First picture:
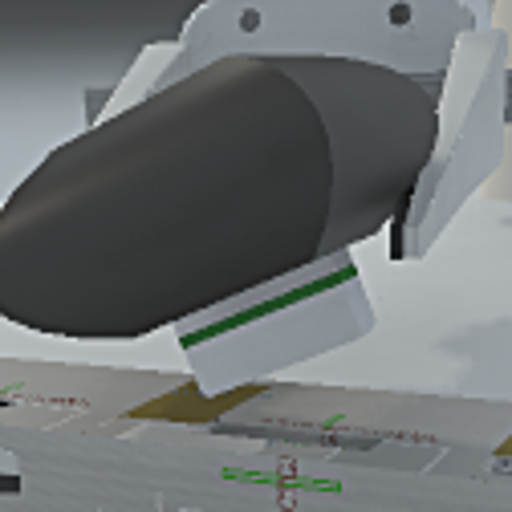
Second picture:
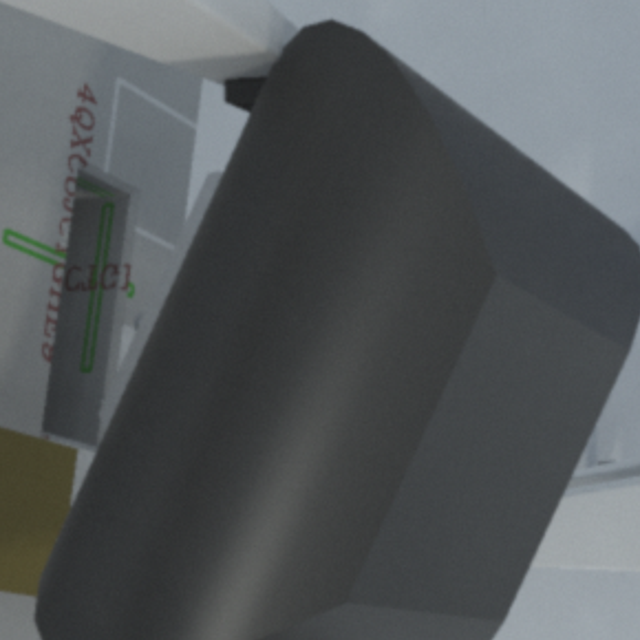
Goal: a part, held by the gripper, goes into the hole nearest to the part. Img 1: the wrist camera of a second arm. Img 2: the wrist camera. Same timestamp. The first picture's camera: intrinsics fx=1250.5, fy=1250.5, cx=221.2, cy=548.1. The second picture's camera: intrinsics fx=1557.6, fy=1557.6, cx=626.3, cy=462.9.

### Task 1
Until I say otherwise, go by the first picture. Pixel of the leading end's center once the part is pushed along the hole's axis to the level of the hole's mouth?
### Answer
(290, 433)
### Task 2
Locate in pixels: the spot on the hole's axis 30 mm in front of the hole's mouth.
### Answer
(289, 245)
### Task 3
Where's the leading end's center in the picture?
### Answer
(290, 363)
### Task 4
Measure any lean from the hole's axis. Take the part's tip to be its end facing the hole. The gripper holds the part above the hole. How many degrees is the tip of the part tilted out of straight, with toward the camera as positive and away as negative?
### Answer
+8°
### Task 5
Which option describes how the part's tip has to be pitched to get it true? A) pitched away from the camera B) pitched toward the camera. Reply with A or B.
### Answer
A
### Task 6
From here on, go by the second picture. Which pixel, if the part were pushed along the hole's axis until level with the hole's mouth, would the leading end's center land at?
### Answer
(92, 307)
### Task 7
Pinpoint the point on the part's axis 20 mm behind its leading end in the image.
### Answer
(317, 373)
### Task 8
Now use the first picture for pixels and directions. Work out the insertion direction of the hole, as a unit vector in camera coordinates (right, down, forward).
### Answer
[0.02, 0.94, 0.35]
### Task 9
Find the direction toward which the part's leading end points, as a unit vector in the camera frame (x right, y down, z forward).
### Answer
[0.39, 0.90, 0.18]
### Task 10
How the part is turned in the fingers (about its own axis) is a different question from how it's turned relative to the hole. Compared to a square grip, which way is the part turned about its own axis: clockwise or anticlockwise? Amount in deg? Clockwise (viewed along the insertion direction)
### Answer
10° clockwise
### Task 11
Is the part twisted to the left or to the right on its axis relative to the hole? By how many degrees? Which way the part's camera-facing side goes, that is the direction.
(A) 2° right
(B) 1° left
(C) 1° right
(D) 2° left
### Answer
A
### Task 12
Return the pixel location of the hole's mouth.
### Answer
(289, 433)
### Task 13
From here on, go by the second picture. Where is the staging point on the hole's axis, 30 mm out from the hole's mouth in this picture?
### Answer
(324, 296)
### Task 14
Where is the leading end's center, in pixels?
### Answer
(177, 303)
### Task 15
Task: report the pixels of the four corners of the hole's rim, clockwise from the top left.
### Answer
(83, 167), (135, 194), (102, 447), (46, 431)
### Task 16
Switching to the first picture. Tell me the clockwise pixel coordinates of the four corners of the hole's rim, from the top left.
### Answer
(197, 431), (220, 418), (384, 435), (366, 449)
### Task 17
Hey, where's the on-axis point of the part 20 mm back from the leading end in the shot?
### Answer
(241, 245)
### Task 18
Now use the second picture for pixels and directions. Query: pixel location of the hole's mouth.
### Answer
(92, 308)
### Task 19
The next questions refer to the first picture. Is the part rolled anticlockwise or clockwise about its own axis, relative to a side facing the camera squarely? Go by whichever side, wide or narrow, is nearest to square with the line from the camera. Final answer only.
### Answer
Clockwise
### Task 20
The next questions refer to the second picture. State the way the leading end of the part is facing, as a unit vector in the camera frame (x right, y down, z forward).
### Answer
[-0.83, -0.40, 0.40]
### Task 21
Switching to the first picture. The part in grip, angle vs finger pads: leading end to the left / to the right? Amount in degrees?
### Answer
23° right
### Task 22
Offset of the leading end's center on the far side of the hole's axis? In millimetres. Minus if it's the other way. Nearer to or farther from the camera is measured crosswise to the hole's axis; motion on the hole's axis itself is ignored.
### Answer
0
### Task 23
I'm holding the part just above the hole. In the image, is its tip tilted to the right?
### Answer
Yes
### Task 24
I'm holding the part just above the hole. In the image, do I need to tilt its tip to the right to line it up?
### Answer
No
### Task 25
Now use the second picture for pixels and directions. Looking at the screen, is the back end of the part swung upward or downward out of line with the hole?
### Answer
downward
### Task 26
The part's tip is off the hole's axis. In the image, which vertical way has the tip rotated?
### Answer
Up
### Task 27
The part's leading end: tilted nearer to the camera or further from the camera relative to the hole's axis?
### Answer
Further
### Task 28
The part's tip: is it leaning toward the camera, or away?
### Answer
away
